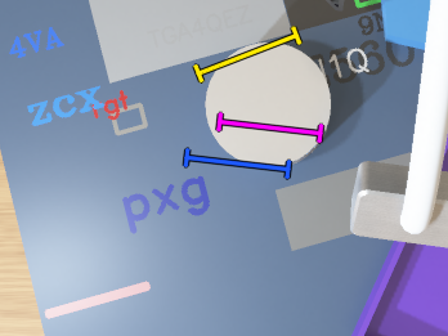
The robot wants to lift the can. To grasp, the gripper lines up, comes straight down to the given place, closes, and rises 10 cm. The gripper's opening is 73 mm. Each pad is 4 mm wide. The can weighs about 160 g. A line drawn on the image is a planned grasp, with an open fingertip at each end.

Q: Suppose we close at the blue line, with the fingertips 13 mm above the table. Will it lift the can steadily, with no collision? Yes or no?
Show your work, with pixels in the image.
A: Open fingertips: [186, 157] and [288, 169]
Way in: a finger hits the can at [286, 163].
Answer: No
